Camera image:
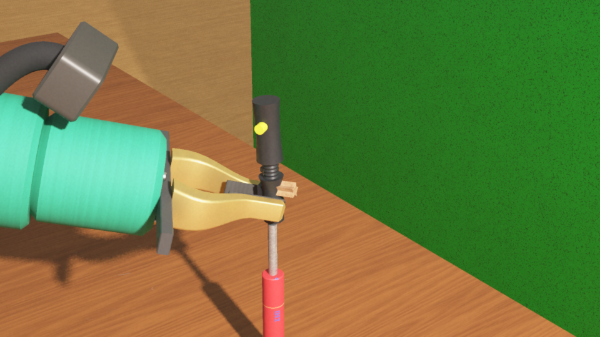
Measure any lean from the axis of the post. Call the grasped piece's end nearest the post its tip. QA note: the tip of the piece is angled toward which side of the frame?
Right
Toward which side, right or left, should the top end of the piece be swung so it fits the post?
right
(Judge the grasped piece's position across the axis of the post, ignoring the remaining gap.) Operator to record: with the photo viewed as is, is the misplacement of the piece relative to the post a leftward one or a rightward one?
Rightward
